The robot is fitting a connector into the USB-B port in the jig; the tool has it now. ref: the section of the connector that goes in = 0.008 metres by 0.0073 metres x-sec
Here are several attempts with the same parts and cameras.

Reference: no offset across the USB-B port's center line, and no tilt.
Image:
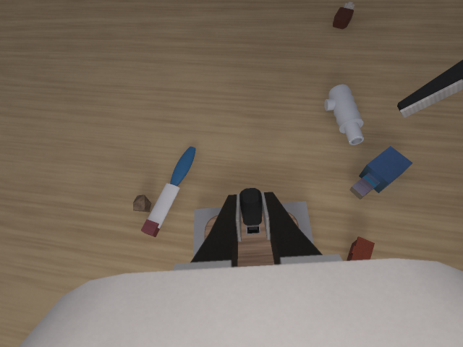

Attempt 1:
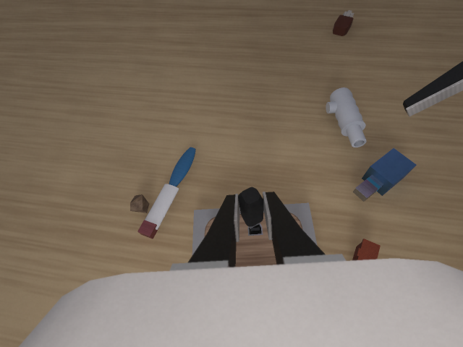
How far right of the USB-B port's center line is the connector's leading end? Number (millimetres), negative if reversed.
-1.8
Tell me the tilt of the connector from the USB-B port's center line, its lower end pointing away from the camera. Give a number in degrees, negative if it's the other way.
2
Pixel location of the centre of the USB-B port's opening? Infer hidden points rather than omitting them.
(255,228)

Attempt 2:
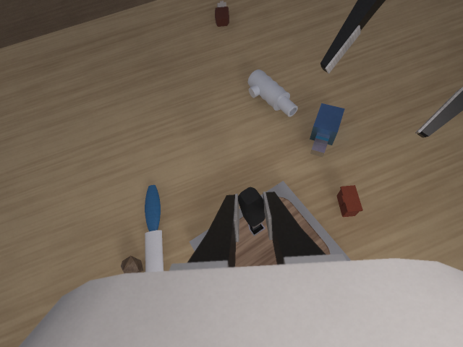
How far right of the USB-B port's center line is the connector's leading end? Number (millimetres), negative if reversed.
-0.3
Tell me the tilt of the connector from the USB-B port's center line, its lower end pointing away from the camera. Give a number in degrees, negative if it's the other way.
0
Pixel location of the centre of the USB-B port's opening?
(255,227)

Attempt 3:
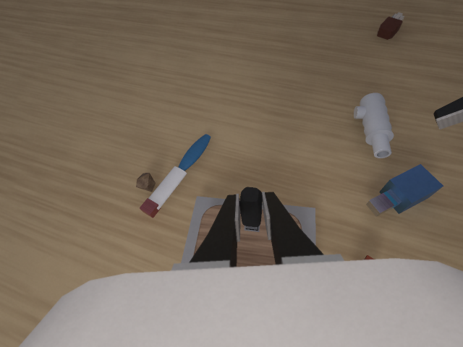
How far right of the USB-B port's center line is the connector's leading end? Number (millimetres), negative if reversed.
-0.1
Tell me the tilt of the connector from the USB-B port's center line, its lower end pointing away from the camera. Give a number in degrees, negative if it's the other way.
0
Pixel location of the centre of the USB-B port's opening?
(252,224)

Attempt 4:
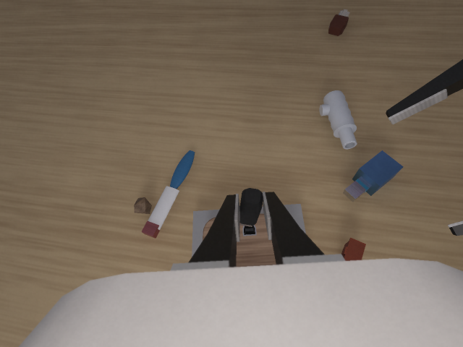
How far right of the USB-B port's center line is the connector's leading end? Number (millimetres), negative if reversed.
-1.1
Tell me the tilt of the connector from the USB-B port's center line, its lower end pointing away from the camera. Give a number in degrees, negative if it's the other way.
2
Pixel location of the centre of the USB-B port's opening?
(249,229)

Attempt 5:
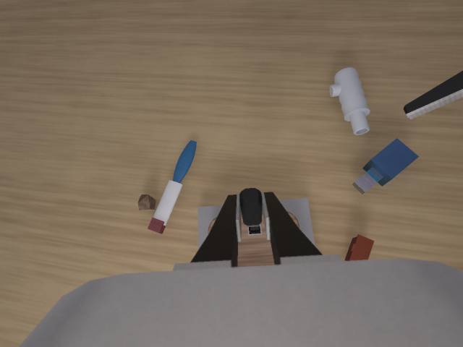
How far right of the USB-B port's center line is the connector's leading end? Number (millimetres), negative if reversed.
-0.2
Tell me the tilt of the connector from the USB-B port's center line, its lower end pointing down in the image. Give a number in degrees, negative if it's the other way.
9
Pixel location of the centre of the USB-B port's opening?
(254,228)

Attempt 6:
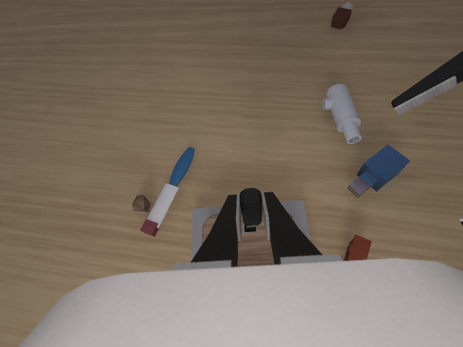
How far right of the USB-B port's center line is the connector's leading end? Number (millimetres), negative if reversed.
2.3
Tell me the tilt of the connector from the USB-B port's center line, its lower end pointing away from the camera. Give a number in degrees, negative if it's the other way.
1
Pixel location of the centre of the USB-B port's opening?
(250,226)

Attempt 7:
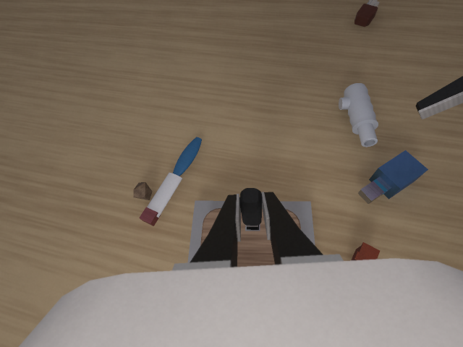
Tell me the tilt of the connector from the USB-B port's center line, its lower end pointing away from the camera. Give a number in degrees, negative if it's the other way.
0
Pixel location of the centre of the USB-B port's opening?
(252,224)
